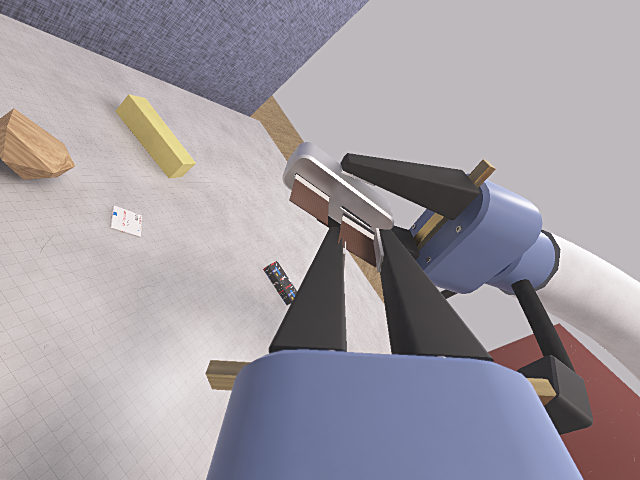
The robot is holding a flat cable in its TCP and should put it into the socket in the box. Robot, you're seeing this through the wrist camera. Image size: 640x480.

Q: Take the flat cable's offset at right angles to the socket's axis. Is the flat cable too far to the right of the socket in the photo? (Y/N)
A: Y
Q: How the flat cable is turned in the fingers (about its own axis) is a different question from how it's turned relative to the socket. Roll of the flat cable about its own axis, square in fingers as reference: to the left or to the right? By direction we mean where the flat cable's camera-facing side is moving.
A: right
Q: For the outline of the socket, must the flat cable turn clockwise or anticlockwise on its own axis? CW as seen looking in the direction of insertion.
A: clockwise
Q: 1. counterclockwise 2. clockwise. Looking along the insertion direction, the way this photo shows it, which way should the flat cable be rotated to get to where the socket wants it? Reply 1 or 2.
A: 2
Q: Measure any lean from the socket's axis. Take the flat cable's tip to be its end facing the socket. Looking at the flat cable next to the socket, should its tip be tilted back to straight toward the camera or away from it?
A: Its tip should be tilted back toward the camera.
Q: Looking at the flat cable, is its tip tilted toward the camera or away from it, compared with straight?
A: away
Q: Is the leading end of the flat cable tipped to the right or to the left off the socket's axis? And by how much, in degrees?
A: right, 5°
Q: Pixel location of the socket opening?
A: [356, 217]
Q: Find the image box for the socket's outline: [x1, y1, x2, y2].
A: [340, 206, 371, 228]
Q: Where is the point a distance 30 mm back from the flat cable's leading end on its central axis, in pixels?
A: [357, 250]
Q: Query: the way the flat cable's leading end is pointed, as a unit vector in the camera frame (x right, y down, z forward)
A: [0.15, -0.55, 0.82]
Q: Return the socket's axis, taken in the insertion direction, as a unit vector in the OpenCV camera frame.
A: [0.05, -0.62, 0.78]
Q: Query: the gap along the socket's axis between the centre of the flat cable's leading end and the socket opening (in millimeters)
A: 9.7 mm
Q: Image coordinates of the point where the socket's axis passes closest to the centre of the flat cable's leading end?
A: [357, 225]
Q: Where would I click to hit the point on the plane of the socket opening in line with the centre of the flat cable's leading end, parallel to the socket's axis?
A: [358, 215]
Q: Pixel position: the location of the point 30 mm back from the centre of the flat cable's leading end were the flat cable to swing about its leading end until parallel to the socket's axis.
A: [362, 253]
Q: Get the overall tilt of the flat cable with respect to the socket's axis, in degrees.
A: 7°
